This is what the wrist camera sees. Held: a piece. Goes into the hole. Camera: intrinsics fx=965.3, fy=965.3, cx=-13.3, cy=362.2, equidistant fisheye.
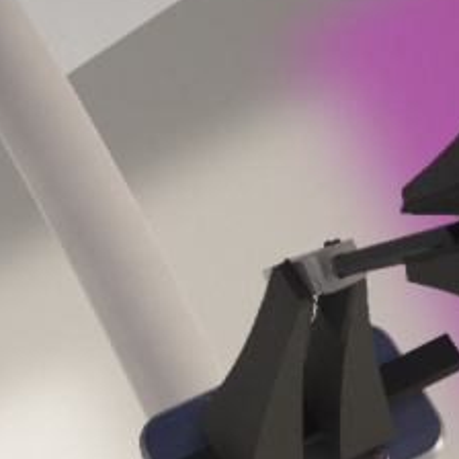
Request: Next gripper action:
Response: It's lined up and straight, so slide it straight in.
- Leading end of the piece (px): x=346, y=264
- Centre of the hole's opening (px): x=341, y=265
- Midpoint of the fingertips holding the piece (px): x=435, y=236
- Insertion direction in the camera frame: [0.02, -0.01, 1.00]
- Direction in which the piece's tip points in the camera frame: [0.01, -0.01, 1.00]
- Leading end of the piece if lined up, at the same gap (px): x=346, y=264
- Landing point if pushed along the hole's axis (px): x=342, y=265
